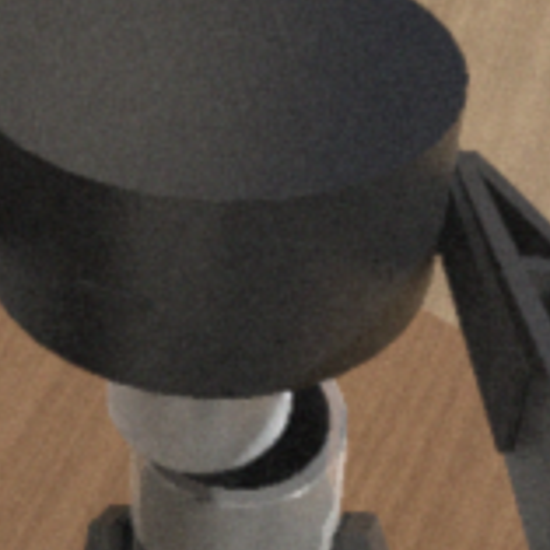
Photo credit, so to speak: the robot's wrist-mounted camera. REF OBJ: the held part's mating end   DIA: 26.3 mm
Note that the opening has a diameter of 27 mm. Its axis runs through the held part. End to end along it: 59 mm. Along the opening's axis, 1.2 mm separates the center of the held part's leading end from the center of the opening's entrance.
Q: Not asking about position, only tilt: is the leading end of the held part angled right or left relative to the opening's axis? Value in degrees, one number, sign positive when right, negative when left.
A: -2
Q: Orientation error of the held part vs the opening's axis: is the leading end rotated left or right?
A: Left
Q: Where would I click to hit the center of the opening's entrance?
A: (236, 409)
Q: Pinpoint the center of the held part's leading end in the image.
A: (197, 398)
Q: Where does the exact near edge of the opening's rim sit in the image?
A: (237, 490)
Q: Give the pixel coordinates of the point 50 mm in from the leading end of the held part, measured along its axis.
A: (211, 110)
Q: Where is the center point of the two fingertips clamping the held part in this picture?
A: (209, 164)
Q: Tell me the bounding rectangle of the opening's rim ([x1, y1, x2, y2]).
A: [143, 340, 330, 490]
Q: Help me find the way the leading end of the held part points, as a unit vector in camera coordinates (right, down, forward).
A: [-0.02, 0.87, 0.49]
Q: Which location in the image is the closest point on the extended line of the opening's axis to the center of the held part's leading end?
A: (237, 403)
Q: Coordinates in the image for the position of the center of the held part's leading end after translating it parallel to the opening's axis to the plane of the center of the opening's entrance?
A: (197, 404)
